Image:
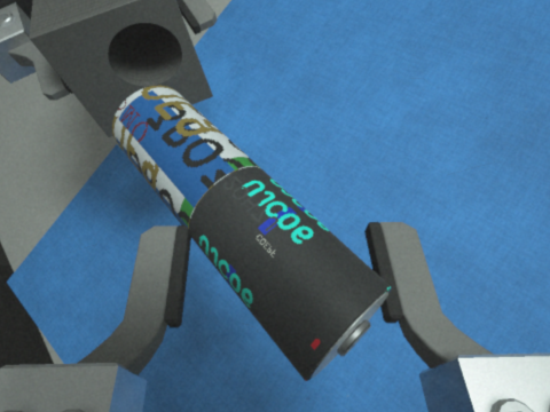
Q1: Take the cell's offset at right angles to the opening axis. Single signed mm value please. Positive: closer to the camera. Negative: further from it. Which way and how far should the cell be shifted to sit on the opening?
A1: 1.7
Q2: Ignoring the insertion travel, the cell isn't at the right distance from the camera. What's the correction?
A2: Bring it closer to the camera.
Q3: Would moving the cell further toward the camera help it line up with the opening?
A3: Yes
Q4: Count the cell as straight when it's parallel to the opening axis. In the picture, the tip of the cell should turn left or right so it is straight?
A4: right
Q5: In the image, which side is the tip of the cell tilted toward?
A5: Left
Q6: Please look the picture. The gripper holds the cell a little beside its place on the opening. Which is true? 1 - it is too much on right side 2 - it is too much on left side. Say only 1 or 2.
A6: 2
